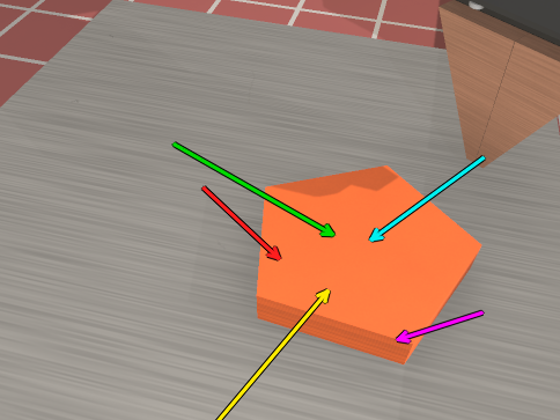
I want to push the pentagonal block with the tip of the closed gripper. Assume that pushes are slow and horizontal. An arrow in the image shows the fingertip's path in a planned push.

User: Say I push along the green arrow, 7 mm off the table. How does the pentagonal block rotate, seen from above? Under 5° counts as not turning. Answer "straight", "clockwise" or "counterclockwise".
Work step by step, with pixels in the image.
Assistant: The push goes from (174, 144) to (332, 234).
In the image, it goes mostly right.
The center of mass is at (357, 252).
The push's line passes through the center of mass.
Pushing right, through the center of mass, slides it with almost no turn.
Answer: straight
